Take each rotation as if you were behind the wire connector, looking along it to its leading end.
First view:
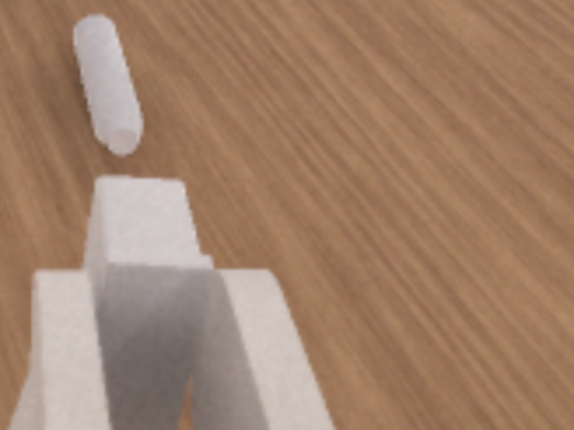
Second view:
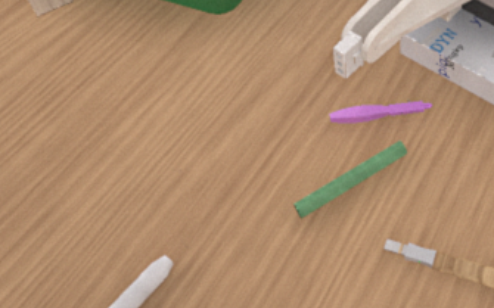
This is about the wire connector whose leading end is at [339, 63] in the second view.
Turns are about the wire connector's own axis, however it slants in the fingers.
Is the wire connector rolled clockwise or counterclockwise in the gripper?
clockwise
